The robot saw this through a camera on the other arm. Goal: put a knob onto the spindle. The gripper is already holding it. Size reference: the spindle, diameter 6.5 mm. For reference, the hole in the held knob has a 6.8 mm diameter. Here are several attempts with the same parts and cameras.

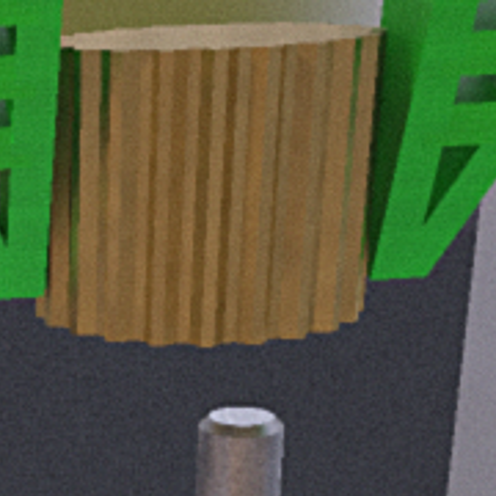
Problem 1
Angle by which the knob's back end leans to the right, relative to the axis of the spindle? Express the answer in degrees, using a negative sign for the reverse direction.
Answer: 0
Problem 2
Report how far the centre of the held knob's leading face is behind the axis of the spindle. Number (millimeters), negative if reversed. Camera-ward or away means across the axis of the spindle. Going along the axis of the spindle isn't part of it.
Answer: -2
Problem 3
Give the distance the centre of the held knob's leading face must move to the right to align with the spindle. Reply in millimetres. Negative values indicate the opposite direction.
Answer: 4
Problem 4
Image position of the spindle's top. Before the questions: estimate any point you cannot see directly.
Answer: (241, 416)
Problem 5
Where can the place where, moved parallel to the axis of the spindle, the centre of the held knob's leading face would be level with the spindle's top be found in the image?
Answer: (190, 422)

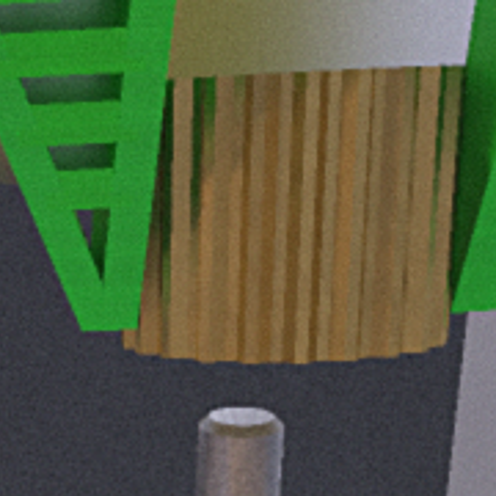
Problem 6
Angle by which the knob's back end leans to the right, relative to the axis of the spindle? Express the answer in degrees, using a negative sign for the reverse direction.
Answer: -1
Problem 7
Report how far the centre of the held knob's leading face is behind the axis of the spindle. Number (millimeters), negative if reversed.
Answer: 1
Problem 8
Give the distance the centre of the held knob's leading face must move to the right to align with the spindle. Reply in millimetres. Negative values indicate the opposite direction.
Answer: -3
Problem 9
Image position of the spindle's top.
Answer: (241, 416)
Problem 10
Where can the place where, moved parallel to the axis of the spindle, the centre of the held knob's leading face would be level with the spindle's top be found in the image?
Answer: (275, 414)

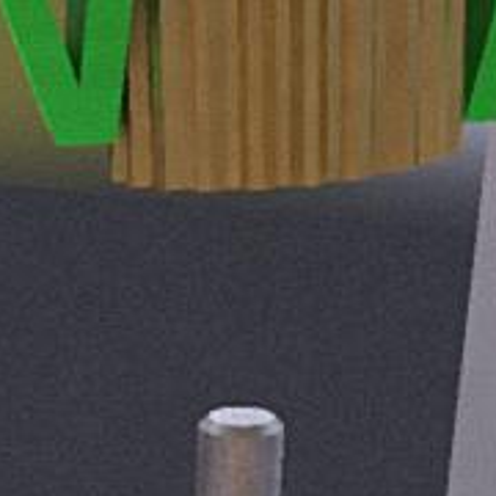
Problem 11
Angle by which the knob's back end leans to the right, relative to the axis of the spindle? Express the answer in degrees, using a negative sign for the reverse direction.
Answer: -4
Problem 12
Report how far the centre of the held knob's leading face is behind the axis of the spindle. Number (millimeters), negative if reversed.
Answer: -4
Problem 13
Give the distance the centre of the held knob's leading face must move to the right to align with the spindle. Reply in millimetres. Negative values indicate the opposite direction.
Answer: -2
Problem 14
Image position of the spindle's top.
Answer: (241, 416)
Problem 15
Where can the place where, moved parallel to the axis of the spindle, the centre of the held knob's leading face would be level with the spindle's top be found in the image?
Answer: (263, 430)

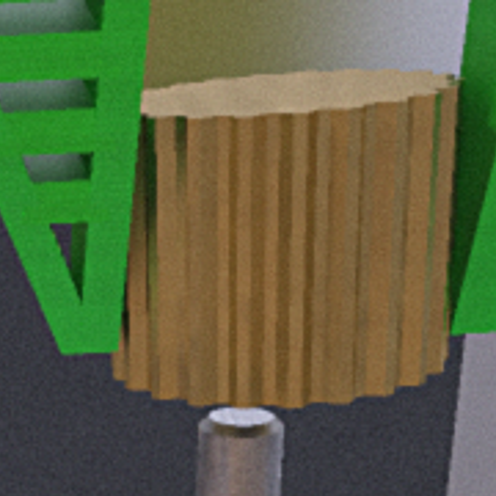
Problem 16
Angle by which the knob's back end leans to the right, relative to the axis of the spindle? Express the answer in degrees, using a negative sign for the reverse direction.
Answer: -3
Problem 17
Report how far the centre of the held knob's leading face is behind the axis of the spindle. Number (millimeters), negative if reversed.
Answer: -4
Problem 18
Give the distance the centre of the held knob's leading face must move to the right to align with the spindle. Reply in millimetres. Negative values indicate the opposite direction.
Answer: -2
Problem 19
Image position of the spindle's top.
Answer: (241, 416)
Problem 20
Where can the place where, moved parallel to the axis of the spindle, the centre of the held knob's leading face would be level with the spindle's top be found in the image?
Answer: (270, 430)

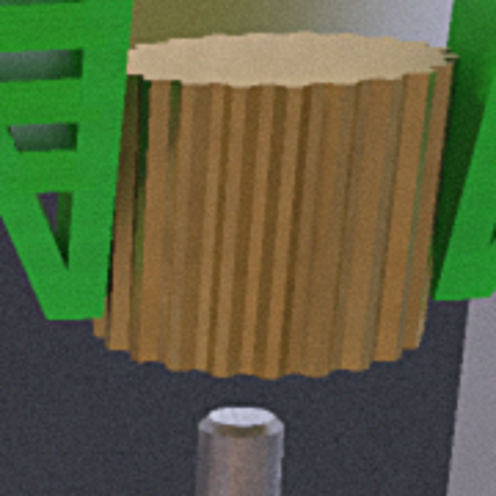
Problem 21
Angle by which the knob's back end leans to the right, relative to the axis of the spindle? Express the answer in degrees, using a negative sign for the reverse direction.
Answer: 1
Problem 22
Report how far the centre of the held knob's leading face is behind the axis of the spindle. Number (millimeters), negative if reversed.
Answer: -2
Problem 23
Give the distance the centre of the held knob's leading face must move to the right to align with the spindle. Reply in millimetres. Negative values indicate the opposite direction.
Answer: -1
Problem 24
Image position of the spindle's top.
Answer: (241, 416)
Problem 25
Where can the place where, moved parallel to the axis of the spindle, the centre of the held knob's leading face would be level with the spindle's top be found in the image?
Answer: (248, 423)
